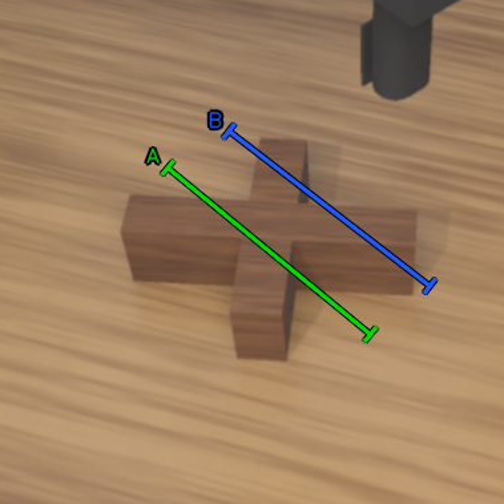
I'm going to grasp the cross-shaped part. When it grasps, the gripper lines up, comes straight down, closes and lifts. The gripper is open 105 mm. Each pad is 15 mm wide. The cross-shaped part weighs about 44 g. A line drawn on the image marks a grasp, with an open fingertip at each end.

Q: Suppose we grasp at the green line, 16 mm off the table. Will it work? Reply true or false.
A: true
